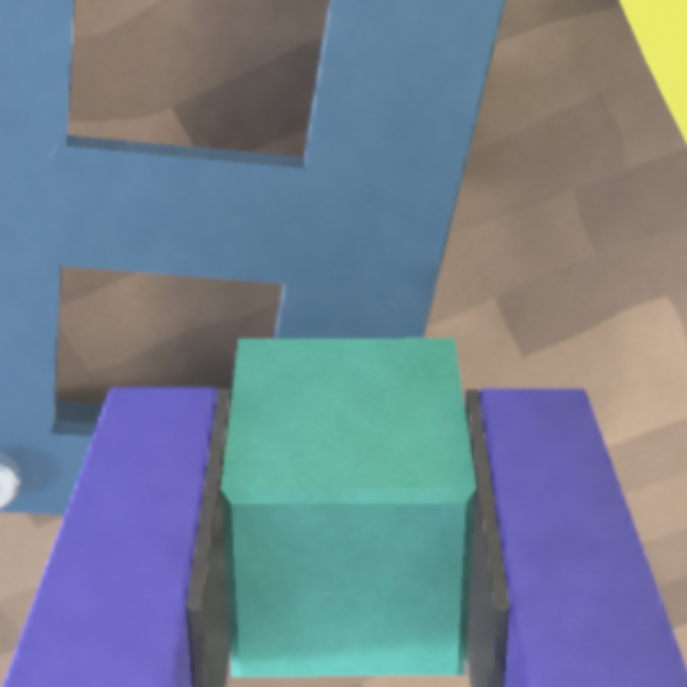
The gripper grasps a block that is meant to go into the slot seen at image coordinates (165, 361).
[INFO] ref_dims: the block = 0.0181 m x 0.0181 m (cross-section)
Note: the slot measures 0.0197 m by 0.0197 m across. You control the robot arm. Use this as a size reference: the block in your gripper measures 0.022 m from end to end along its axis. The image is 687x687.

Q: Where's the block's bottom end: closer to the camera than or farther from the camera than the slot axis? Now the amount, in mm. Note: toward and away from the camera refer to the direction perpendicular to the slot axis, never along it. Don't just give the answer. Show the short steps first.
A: Leading end at (346, 422), slot at (165, 361)
Gap along the axis ≈ 8.6 mm
Pushed straight in, it lands at (339, 359)
Its miss has a component of 5.4 px farther from the camera
Scale that way ≈ 8.39 px/mm
Offset = 5.4 / 8.39 = 0.6 mm
=> Farther, 0.6 mm
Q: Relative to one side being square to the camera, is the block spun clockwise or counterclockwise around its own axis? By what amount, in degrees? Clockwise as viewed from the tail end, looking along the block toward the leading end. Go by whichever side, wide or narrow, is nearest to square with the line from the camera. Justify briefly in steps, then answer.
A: Across its leading end, its midline runs from (252, 422) to (441, 421)
Square to the camera, that would run from (252, 423) to (441, 421)
So it's rolled about 0°
=> 0°
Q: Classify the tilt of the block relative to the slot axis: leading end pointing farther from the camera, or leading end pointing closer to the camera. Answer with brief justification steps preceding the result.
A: If it were straight, the block would be seen about 43° from end-on
It's seen about 35° from end-on
Its tail end leans 43 - 35 = 8° closer to the camera, so its leading end points farther from the camera
=> Farther
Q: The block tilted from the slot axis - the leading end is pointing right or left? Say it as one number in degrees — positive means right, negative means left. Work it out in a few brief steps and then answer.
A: Leading end at (346, 422)
20 mm back along its center line: (348, 577)
If it were straight, that would be at (368, 600)
The difference has a component of 19.9 px left
At about 13.26 px/mm, that's 19.9 / 13.26 = 1.5 mm
Its tail end leans asin(1.5 / 20) = 4° that way, so its leading end points right
=> 4
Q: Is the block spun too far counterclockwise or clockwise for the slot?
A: Counterclockwise
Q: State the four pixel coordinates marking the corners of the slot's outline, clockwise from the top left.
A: (60, 265), (286, 283), (259, 446), (51, 434)
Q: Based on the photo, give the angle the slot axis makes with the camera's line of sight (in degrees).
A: 40°
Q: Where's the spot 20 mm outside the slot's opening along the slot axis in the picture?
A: (158, 522)
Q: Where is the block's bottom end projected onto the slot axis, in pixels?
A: (162, 425)
